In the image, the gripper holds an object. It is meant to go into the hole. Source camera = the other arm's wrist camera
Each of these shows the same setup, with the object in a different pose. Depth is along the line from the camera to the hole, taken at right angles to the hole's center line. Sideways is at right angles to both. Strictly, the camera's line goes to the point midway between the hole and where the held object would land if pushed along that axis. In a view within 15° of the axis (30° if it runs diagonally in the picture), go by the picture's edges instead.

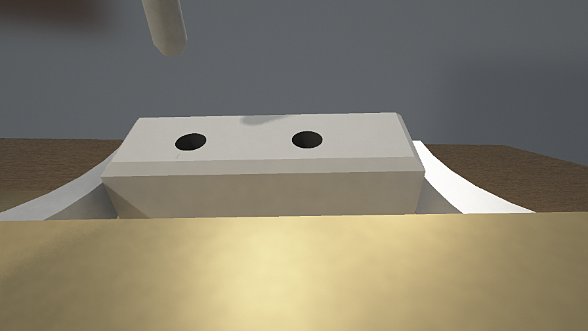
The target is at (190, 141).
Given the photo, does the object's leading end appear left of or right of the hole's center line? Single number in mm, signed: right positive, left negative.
+0.7
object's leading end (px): (173, 51)
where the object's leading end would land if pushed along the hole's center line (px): (193, 138)

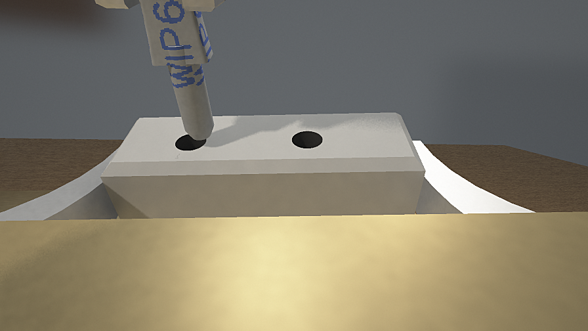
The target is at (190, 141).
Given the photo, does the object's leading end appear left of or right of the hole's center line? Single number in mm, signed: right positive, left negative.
+2.3
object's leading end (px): (201, 135)
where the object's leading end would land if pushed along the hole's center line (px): (203, 143)

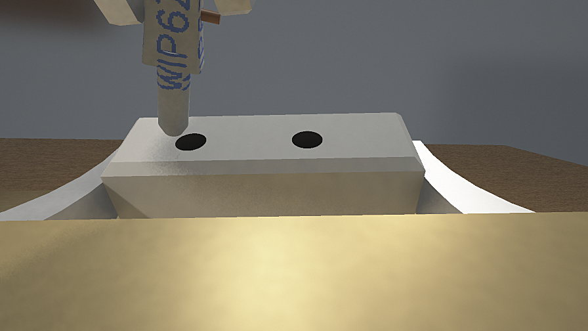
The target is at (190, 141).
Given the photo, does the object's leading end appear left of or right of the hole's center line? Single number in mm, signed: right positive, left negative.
-2.7
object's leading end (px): (173, 130)
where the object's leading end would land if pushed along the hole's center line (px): (176, 140)

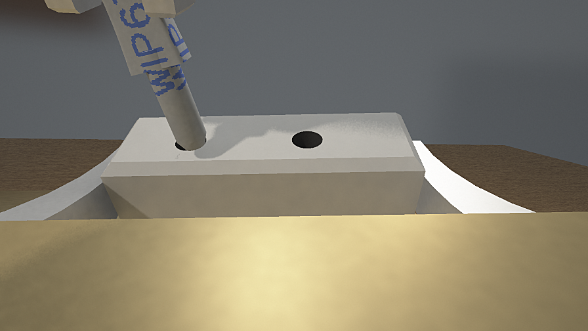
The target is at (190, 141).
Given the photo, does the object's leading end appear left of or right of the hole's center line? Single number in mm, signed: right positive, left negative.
+0.7
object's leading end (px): (195, 146)
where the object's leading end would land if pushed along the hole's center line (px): (197, 156)

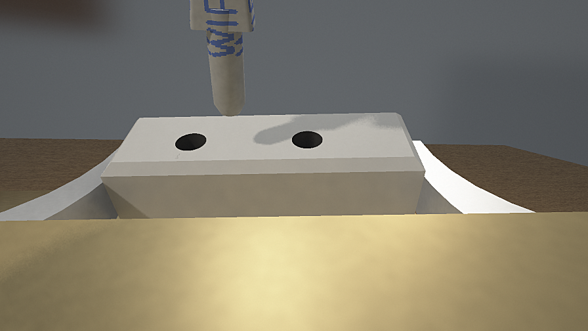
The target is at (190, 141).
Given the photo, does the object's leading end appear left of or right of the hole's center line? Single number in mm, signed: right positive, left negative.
+8.3
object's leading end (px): (230, 111)
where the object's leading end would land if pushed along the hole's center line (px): (236, 147)

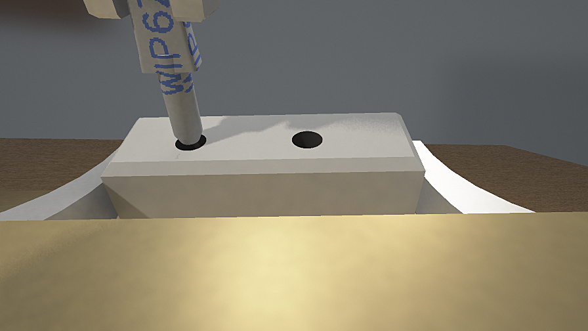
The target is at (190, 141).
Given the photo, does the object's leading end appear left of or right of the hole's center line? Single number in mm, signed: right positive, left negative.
0.0
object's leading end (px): (190, 139)
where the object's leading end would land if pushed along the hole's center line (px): (190, 141)

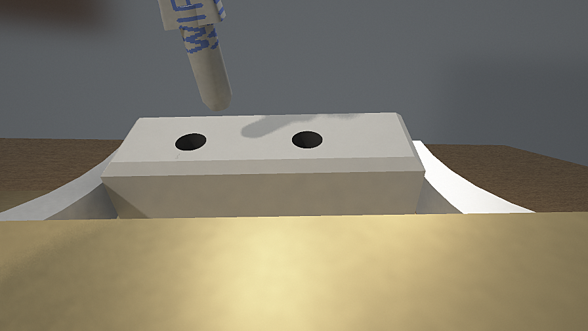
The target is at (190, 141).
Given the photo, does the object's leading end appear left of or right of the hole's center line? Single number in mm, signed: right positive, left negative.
+6.7
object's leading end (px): (220, 106)
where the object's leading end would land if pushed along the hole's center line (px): (226, 140)

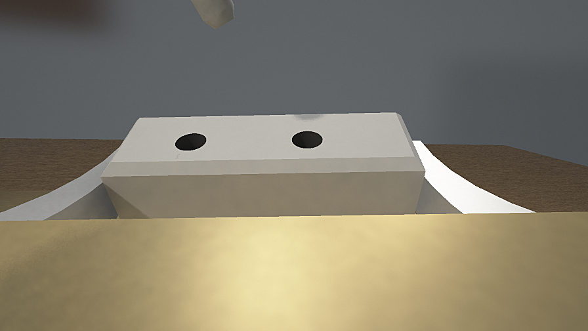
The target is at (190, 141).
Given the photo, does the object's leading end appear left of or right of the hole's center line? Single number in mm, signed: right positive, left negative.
+9.7
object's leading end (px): (224, 23)
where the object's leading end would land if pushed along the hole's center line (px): (240, 138)
